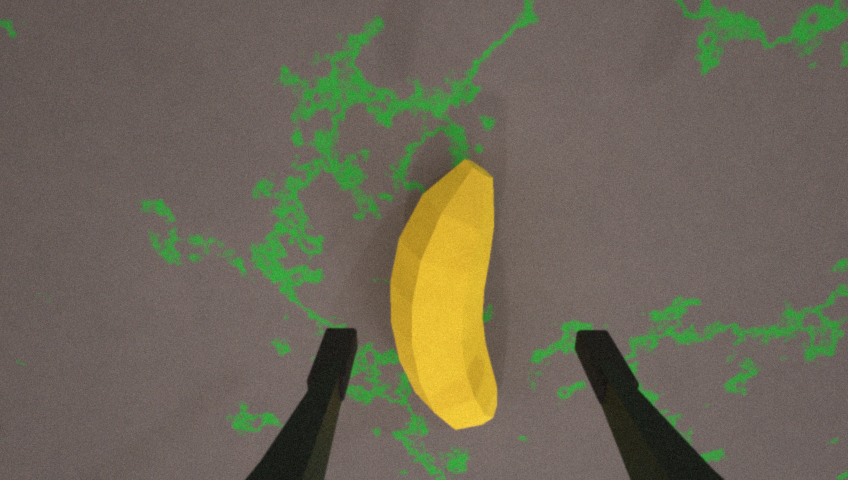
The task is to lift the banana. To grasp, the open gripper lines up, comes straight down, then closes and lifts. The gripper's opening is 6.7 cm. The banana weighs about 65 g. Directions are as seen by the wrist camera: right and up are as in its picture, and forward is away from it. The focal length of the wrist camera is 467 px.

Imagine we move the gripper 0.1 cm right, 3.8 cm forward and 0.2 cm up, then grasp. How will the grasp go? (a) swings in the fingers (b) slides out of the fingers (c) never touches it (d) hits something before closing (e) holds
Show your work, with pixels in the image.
Open fingertips: (374, 311) and (546, 313)
Their height above the table: 1.0 cm
Way in: clear.
The fingers overlap it by 2.0 cm from their tips.
Width at the pads: 3.4 cm
Once gripped, the pads press on it about 5° from head-on.
Weight: about 65 g
Center of mass: (446, 318), 0.4 cm horizontally from the middle of where it's gripped
The pads can hold that.
Answer: e
